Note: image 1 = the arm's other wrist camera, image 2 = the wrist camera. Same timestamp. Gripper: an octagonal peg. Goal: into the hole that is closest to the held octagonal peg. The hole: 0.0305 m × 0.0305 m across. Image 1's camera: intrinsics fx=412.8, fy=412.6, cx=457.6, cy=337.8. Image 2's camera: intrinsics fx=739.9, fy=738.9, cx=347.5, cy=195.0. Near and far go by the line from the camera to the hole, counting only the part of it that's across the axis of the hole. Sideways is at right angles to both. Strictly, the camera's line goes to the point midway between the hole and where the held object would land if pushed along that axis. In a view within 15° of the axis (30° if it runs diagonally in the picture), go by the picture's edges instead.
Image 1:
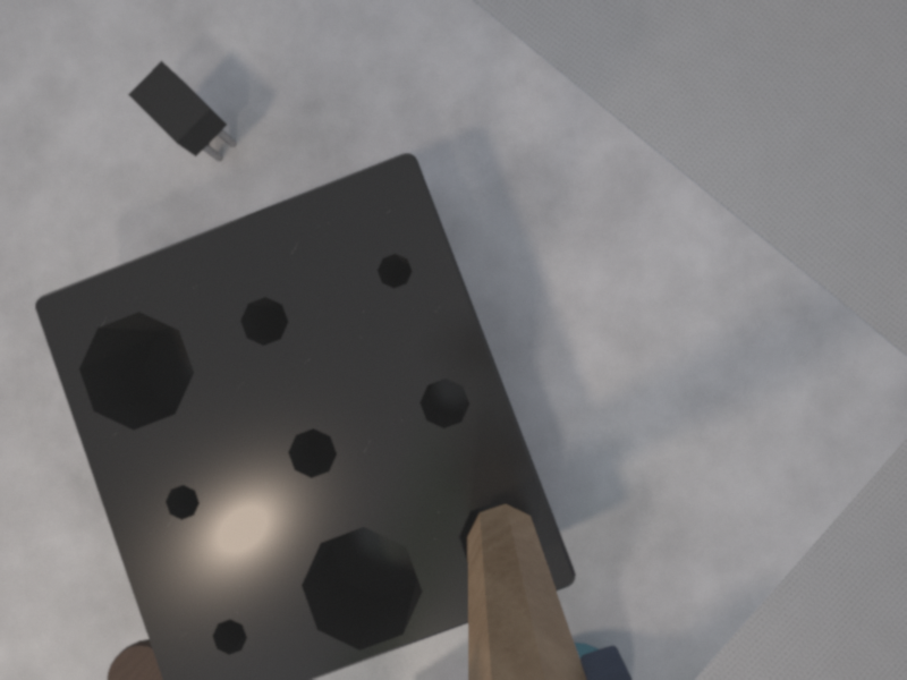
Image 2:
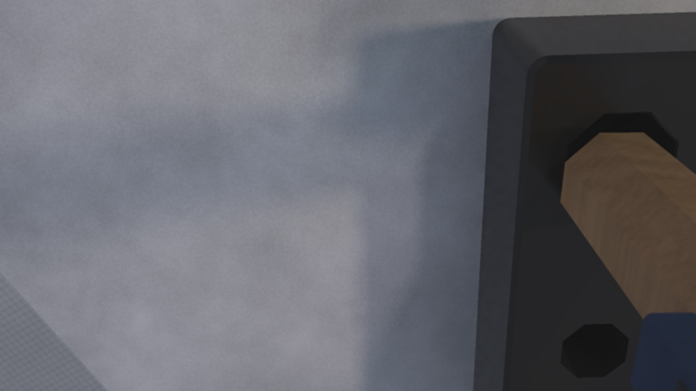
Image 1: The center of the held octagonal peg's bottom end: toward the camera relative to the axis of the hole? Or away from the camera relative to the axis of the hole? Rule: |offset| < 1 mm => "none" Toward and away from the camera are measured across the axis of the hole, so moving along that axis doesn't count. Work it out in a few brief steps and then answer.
Image 1: tip at (503, 539), hole at (495, 539)
Image 2: tip at (614, 182), hole at (620, 164)
Let g be the gap along the axis, d the offset away from image 1's camera, and s the offset to the right in image 1
s ≈ 3.4 mm
In image 1 it looks 0.5 mm out along the axis: 0.42 g + 0.91 d - 0.02 s = 0.5
In image 2 it looks 2.7 mm out along the axis: 0.51 g - 0.49 d - 0.71 s = 2.7
Solving: g = 7.4 mm, d = -2.8 mm
Answer: Toward

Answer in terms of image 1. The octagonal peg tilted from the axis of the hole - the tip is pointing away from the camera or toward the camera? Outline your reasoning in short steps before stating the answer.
If it were straight, the octagonal peg would be seen about 25° from end-on
It's seen about 27° from end-on
Its rear end leans 27 - 25 = 2° away from the camera, so its tip points toward the camera
Answer: Toward

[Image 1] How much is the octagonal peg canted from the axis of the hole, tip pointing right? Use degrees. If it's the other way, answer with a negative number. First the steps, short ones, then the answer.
Tip at (503, 539)
50 mm back along its center line: (517, 619)
If it were straight, that would be at (515, 612)
The difference has a component of 1.1 px right
At about 3.16 px/mm, that's 1.1 / 3.16 = 0.3 mm
Its rear end leans asin(0.3 / 50) = 0° that way
Answer: 0
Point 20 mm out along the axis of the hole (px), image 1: (498, 561)
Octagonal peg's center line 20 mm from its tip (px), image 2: (641, 211)
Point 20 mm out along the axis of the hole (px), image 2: (646, 194)
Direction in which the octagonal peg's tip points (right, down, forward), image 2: [-0.01, -0.39, 0.92]
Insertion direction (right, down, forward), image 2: [-0.01, -0.43, 0.91]
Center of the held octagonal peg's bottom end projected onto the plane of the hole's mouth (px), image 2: (605, 171)
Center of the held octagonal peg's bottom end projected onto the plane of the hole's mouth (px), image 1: (502, 531)
